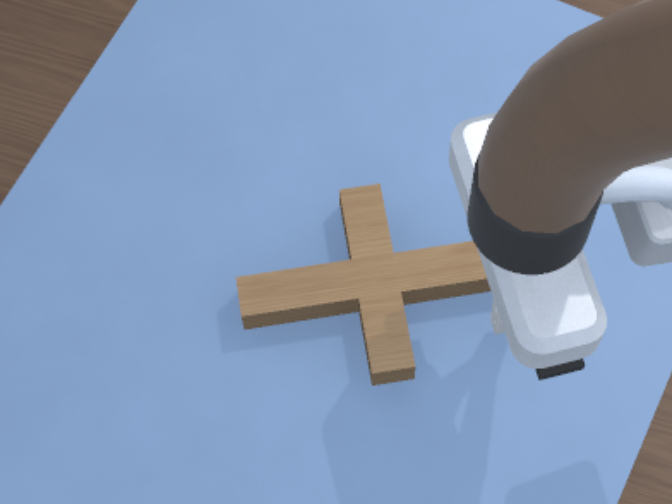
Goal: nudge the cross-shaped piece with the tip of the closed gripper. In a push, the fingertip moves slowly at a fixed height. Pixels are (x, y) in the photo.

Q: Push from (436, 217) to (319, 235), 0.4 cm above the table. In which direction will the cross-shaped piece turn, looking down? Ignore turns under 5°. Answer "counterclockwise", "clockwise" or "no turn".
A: counterclockwise
